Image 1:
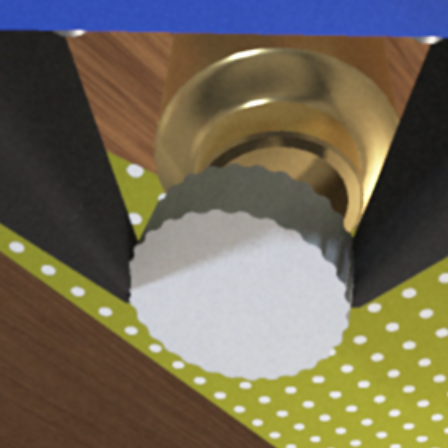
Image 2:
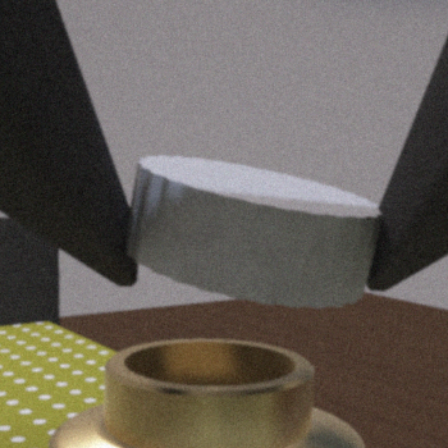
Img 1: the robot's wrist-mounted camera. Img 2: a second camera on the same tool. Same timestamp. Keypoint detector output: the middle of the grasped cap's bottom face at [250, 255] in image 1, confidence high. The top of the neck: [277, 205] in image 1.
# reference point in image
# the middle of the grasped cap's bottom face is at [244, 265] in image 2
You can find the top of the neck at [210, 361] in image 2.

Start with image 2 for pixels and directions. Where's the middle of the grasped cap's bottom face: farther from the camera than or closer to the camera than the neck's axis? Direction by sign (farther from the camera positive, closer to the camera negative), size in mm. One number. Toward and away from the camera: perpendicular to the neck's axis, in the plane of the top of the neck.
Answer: -3
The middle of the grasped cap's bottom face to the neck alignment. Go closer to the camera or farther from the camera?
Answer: Farther
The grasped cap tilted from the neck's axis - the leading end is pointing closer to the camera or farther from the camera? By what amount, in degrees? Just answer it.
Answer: Farther, 6°
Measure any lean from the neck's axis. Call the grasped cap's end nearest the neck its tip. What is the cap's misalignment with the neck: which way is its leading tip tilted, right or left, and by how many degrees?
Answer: Left, 10 degrees
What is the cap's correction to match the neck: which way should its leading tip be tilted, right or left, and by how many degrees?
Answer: Right, 10 degrees
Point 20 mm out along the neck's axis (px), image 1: [277, 255]
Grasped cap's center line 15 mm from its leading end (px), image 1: [238, 293]
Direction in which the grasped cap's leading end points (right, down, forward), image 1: [0.20, -0.69, 0.70]
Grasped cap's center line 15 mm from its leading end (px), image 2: [258, 202]
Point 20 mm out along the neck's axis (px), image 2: [212, 278]
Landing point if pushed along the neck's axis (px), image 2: [241, 366]
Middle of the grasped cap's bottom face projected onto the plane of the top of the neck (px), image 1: [251, 196]
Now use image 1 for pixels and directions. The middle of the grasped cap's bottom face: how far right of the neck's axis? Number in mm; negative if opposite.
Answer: -7
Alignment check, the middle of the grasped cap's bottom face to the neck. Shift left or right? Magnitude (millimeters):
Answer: Right, 7 mm
